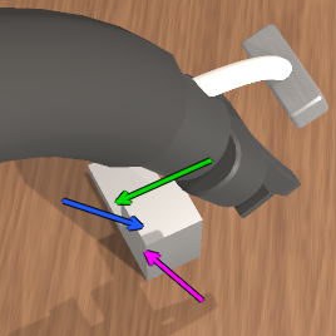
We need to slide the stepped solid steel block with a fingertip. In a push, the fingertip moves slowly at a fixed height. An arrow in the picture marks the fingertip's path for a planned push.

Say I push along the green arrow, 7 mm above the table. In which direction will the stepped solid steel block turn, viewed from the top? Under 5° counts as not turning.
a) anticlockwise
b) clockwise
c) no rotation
a
